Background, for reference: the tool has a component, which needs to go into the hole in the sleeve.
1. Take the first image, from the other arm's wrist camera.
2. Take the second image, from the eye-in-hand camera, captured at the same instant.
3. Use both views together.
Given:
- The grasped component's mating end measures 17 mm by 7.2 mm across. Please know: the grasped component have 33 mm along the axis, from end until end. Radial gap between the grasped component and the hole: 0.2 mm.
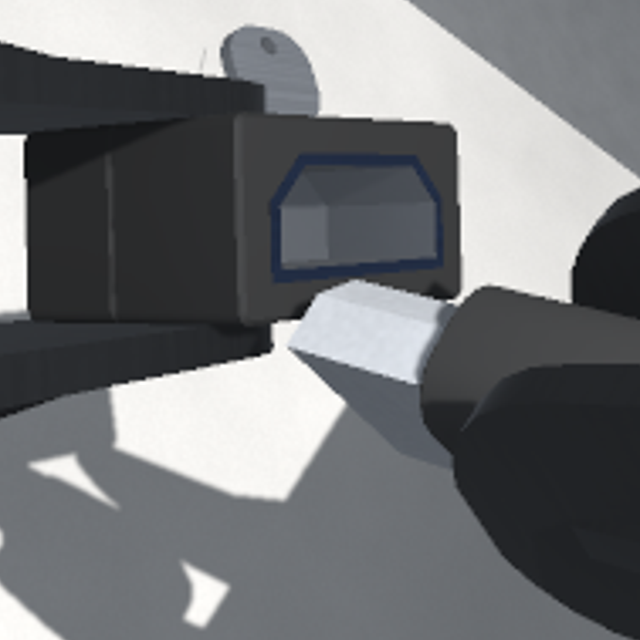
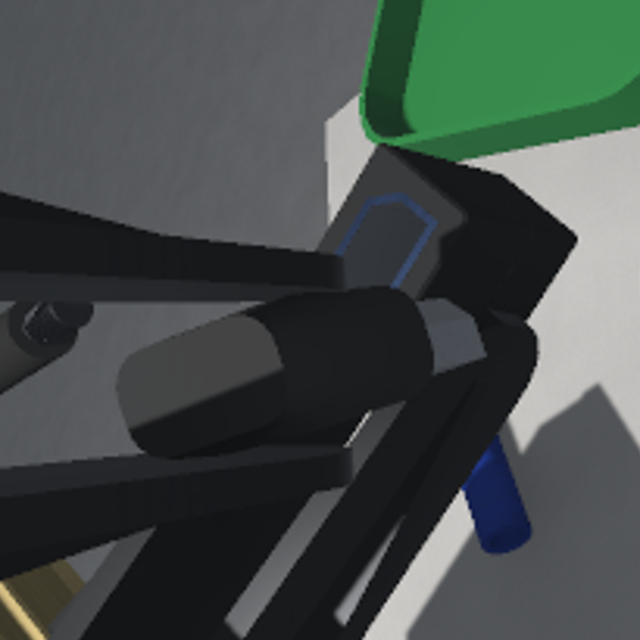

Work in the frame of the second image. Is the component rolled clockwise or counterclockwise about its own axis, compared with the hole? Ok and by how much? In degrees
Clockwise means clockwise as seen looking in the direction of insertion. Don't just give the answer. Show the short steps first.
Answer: Across its leading end, its midline runs from (396, 315) to (417, 380)
Matched to the hole, that would run from (381, 327) to (432, 367)
So it's rolled about 37° clockwise
Answer: 37° clockwise
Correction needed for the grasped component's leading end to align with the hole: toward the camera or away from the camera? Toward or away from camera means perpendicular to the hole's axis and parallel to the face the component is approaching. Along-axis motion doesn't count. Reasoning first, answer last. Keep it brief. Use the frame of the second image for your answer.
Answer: The second image: leading end at (406, 347), hole at (366, 270)
The first image: leading end at (368, 360), hole at (362, 214)
Let g be the gap along the axis, d the offset away from the second image's camera, and s the offset downward in the second image
s ≈ 7.9 mm
In the second image it looks -5.0 mm out along the axis: 0.64 g + 0.77 d - 0.03 s = -5.0
In the first image it looks 0.1 mm out along the axis: 0.74 g - 0.36 d - 0.57 s = 0.1
Solving: g = 2.3 mm, d = -8.1 mm
Answer: Away
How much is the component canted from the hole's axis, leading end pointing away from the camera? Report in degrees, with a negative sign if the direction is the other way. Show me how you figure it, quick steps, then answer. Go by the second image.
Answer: If it were straight, the component would be seen about 38° from end-on
It's seen about 29° from end-on
Its back end leans 38 - 29 = 9° toward the camera, so its leading end points away from the camera
Answer: 9
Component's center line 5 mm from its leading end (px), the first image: (419, 375)
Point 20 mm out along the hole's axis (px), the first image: (580, 206)
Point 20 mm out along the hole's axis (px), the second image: (227, 254)
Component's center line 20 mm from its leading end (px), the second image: (297, 369)
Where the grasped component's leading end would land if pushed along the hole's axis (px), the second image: (419, 348)
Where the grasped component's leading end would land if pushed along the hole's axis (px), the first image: (345, 359)
